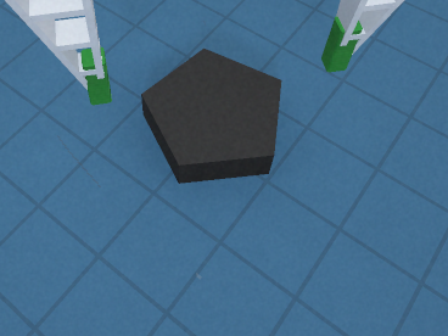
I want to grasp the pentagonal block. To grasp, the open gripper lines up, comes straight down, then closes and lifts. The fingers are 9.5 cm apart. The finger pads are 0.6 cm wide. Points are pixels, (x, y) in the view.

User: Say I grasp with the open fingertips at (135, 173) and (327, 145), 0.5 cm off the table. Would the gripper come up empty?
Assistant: No
